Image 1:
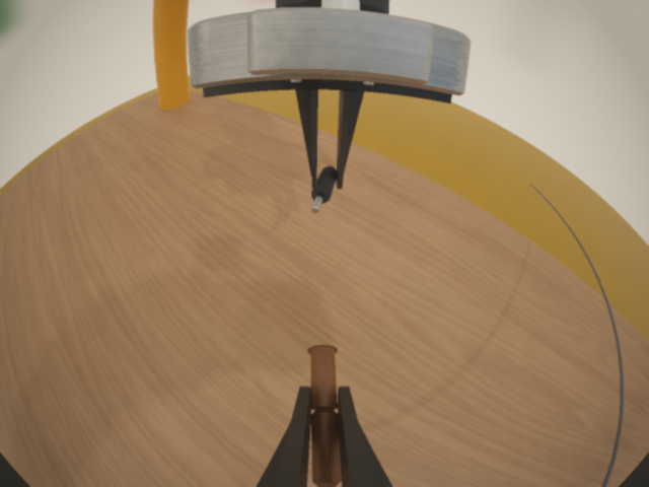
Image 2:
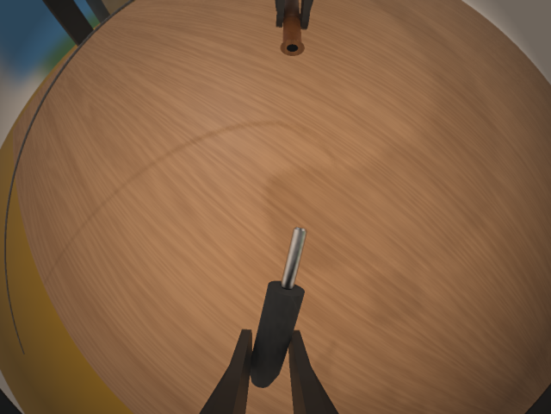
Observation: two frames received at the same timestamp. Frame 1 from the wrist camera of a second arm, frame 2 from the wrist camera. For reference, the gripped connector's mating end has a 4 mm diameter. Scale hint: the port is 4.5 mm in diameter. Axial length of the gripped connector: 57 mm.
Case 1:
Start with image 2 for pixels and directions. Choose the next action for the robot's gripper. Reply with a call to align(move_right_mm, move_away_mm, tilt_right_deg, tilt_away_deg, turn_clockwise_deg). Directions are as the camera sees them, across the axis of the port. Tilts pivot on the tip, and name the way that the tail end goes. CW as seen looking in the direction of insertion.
align(-2.5, 3.6, 11, -6, 0)
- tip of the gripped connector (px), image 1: (314,210)
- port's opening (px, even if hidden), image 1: (322,350)
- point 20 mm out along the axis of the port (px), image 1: (321,299)
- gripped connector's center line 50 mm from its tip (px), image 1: (328,174)
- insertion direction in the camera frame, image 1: [0.03, 0.68, -0.73]
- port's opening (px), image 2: (292,48)
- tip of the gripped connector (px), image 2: (300,227)
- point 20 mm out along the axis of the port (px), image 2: (292,85)
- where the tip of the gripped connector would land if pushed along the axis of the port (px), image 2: (298,41)
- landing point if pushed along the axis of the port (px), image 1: (315,346)
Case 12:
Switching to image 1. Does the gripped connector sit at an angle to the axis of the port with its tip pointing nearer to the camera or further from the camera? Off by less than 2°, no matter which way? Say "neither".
nearer
